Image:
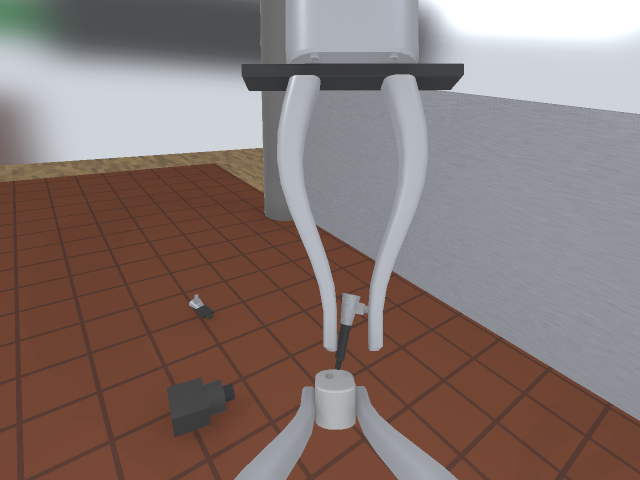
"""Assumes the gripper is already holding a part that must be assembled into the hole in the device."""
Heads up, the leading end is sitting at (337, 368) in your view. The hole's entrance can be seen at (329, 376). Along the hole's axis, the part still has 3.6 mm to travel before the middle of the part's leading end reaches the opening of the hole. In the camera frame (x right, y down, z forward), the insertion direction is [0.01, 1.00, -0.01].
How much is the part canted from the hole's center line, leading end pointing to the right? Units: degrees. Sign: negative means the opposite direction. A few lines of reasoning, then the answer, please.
Leading end at (337, 368)
30 mm back along its center line: (349, 304)
If it were straight, that would be at (337, 304)
The difference has a component of 12.7 px to the right
At about 2.13 px/mm, that's 12.7 / 2.13 = 6.0 mm
Its rear end leans asin(6.0 / 30) = 12° that way, so its leading end points to the left
So: -12
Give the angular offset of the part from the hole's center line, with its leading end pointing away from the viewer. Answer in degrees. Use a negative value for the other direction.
-7
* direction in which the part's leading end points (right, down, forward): [-0.20, 0.97, -0.11]
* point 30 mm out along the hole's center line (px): (329, 311)
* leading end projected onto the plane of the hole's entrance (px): (337, 376)
